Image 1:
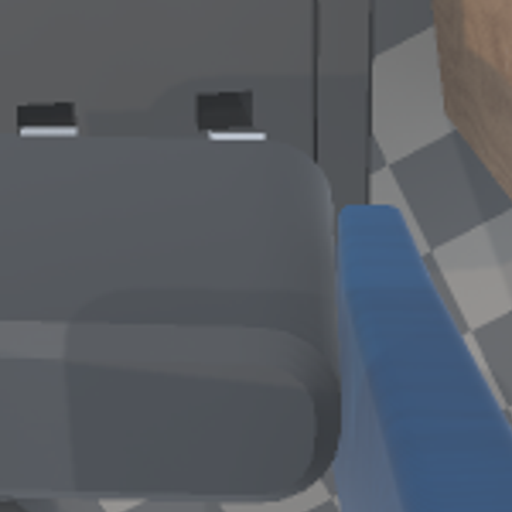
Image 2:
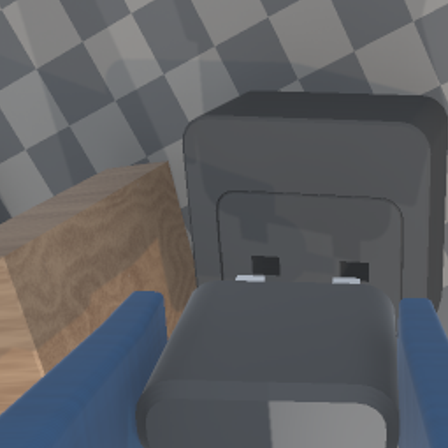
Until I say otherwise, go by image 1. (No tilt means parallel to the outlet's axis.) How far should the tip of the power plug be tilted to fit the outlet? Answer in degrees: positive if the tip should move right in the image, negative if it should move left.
-10°

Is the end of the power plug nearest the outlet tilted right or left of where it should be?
right

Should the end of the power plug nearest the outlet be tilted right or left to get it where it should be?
left

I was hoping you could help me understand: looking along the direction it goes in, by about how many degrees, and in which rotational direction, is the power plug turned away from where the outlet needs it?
2° clockwise

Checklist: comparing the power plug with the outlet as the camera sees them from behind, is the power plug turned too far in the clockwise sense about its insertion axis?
Yes

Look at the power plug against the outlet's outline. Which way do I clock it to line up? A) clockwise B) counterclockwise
B

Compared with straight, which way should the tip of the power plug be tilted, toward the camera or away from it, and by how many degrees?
Toward the camera, 3°

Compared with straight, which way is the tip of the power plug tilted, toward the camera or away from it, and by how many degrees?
Away from the camera, 3°
